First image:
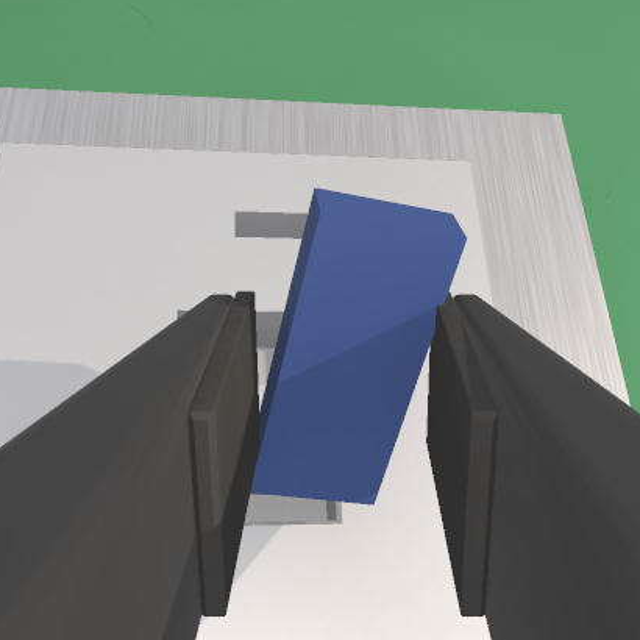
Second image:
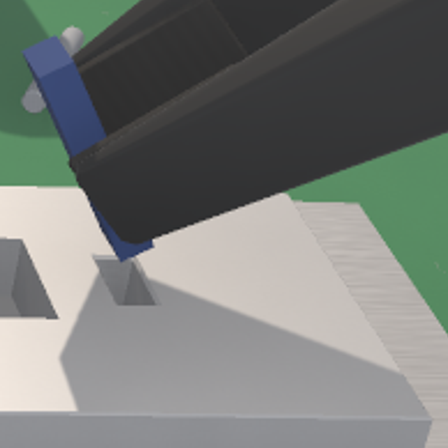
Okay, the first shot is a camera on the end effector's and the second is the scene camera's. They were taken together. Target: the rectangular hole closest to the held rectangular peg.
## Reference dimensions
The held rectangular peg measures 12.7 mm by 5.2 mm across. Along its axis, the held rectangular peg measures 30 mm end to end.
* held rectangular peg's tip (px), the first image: (310, 481)
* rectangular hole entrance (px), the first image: (274, 493)
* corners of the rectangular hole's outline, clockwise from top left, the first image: (212, 468), (334, 467), (337, 519), (211, 521)
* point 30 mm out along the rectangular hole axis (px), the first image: (294, 372)
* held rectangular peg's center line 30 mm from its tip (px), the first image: (389, 213)
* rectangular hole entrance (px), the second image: (126, 279)
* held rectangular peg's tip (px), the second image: (127, 238)
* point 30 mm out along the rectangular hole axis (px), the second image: (167, 89)
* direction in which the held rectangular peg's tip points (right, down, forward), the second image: [0.43, 0.81, 0.40]
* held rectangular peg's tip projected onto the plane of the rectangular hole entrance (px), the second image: (121, 267)
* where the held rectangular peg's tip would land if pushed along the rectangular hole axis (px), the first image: (306, 495)

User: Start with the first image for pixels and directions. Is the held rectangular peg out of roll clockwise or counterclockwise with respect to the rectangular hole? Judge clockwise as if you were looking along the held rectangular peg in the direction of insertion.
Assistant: clockwise

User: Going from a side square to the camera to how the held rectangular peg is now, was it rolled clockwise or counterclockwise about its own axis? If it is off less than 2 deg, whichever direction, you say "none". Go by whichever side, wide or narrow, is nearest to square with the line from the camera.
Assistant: counterclockwise

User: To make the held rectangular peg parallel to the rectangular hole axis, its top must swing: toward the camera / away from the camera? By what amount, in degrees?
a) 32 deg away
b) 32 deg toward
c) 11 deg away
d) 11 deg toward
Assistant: b

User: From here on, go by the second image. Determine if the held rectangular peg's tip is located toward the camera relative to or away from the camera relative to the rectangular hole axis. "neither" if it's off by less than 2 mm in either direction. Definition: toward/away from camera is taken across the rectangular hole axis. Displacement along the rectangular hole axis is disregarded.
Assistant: away

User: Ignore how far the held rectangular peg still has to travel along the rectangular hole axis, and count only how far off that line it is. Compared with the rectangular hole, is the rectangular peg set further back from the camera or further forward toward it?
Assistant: Further back
